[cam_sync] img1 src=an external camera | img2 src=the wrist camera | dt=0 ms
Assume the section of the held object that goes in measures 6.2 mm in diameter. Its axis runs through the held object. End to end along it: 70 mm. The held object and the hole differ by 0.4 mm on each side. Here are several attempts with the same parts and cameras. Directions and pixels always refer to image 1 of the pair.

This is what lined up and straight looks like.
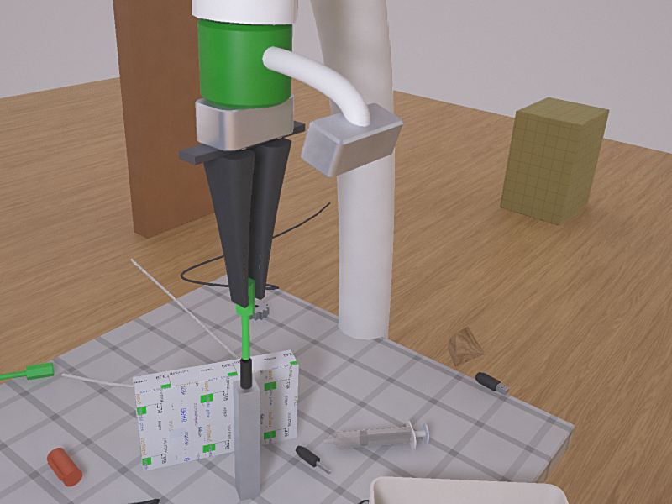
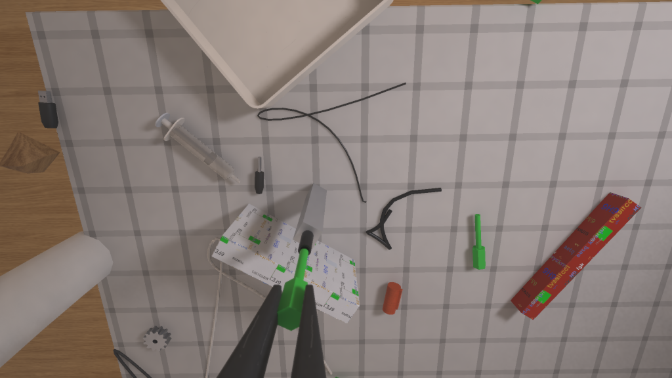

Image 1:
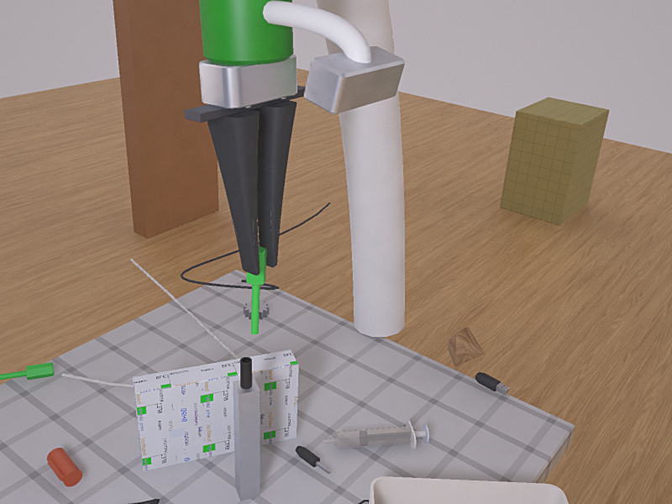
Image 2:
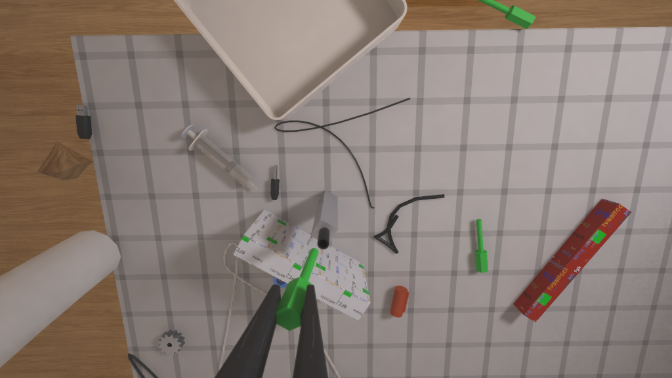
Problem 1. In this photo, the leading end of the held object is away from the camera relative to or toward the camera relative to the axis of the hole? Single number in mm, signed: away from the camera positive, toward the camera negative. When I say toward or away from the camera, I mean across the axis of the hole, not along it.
0.3
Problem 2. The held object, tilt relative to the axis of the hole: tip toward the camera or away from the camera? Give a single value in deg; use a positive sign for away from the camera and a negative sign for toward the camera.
-8
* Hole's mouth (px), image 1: (246, 360)
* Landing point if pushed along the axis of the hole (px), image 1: (254, 359)
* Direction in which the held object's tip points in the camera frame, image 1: [-0.06, 0.95, 0.32]

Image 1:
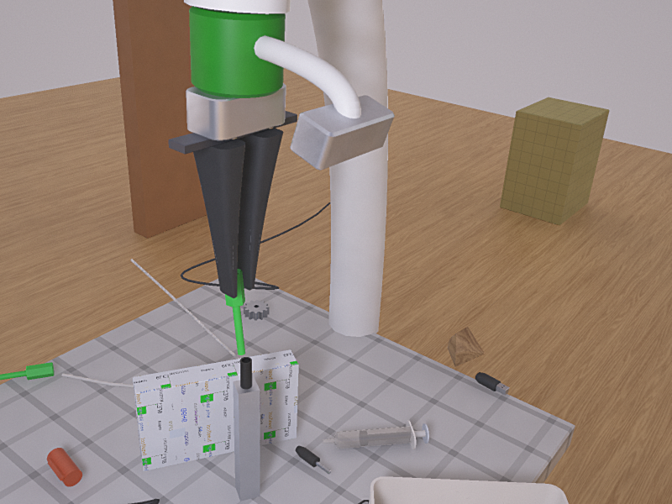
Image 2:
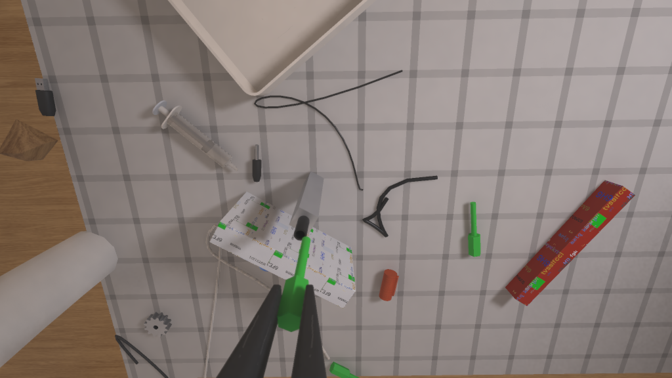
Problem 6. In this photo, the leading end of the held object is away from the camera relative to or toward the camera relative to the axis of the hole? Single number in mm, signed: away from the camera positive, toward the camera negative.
-4.4
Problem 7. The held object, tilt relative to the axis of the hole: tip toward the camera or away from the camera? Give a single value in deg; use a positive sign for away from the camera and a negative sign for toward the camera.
-8
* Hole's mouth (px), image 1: (246, 360)
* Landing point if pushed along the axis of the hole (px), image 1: (241, 363)
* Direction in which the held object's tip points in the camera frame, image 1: [0.06, 0.94, 0.34]

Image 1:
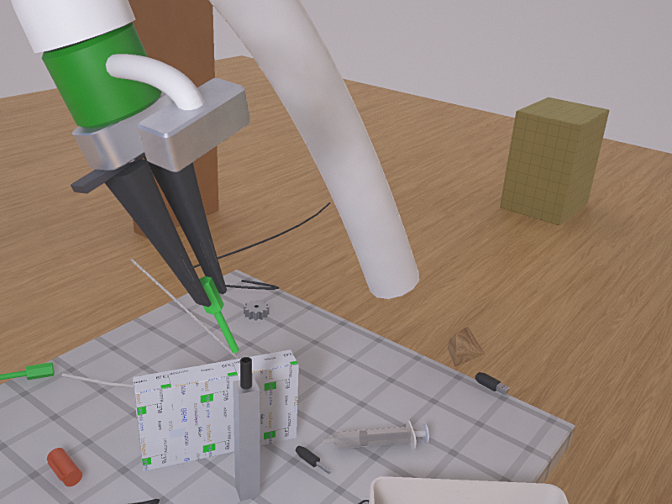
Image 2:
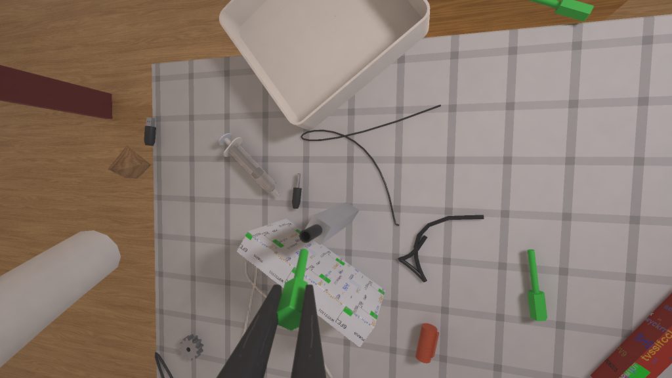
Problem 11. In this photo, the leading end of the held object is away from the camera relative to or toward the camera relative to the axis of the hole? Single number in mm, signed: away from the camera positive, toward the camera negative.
6.9
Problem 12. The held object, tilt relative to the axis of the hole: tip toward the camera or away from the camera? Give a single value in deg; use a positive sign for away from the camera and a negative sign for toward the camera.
1
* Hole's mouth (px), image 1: (246, 360)
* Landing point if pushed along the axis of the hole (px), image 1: (235, 355)
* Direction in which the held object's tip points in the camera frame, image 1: [0.29, 0.82, 0.49]
